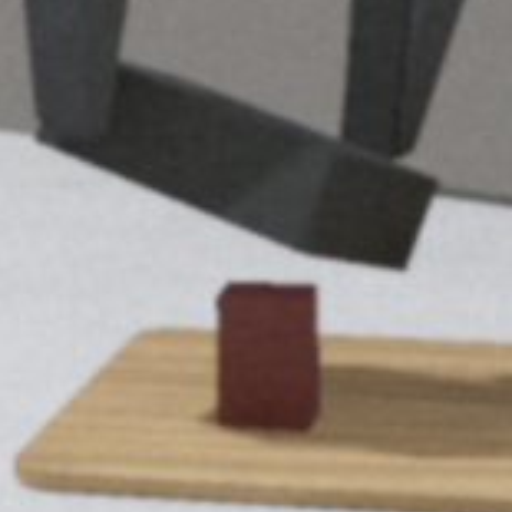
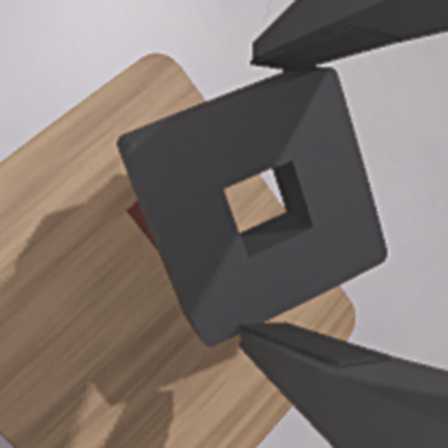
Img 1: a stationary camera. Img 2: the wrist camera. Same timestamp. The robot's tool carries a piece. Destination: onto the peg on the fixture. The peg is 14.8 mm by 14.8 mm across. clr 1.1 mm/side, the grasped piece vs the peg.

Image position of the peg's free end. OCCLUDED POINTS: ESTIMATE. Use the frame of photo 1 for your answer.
[267, 289]
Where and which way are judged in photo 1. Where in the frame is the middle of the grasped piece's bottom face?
[221, 208]
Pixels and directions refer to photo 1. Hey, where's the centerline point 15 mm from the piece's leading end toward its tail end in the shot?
[253, 123]
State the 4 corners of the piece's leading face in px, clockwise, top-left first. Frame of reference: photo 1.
[27, 139], [148, 165], [409, 274], [306, 256]
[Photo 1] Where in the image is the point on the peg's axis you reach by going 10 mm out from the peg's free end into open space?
[266, 228]
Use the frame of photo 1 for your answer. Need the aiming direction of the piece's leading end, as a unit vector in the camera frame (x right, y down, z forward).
[-0.35, 0.94, 0.00]
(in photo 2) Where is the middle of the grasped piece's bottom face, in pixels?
[245, 194]
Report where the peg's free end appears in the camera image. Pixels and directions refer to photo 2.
[192, 207]
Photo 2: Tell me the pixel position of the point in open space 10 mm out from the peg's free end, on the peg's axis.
[210, 203]
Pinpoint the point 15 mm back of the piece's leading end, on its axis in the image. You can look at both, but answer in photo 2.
[267, 207]
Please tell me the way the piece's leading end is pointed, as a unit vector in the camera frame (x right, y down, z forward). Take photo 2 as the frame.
[-0.30, -0.15, 0.94]
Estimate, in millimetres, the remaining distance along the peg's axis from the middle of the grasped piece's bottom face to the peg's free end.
13 mm
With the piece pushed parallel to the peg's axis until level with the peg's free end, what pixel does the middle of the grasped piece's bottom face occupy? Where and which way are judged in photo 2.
[221, 200]
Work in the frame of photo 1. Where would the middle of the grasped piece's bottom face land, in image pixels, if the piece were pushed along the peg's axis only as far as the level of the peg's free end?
[222, 283]
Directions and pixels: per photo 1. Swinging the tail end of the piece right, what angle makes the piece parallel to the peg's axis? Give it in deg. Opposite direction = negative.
-21
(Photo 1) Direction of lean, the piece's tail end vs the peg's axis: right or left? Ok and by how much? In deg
Right, 21°
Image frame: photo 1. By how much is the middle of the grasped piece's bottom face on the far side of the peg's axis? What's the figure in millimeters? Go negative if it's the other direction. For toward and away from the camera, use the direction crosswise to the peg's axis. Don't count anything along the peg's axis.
5
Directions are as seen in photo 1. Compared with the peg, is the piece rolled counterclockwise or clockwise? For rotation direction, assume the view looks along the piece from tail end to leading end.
Clockwise
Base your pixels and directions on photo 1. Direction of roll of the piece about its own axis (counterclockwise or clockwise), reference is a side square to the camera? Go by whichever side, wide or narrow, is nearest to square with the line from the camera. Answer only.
Clockwise
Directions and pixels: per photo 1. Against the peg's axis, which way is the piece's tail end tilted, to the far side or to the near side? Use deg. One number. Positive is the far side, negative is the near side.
5
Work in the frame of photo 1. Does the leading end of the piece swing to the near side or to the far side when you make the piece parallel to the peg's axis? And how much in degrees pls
Far side, 5°
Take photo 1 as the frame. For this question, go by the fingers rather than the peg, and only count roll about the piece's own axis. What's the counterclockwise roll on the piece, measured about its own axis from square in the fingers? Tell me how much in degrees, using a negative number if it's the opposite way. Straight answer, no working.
26
